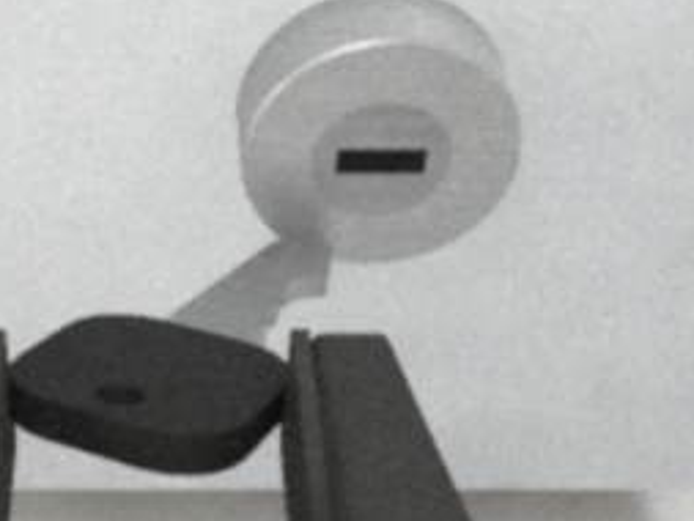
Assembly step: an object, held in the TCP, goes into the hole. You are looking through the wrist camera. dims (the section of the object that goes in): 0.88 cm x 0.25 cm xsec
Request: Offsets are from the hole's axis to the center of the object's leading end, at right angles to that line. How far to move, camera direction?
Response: 10.0 mm toward the camera.
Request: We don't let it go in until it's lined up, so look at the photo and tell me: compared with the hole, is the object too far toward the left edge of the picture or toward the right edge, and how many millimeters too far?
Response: Toward the left edge, 8.1 mm
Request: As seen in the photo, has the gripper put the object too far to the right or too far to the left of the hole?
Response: It has put it too far to the left.
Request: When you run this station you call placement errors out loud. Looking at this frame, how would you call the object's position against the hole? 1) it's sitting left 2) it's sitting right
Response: 1
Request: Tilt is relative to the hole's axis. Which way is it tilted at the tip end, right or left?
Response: right
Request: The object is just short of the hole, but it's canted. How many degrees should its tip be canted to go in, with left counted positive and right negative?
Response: +20°
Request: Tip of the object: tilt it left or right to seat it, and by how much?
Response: Left by 20°
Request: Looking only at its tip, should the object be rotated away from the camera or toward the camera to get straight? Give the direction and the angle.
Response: Toward the camera, 29°
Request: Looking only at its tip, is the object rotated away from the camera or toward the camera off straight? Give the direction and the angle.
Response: Away from the camera, 29°
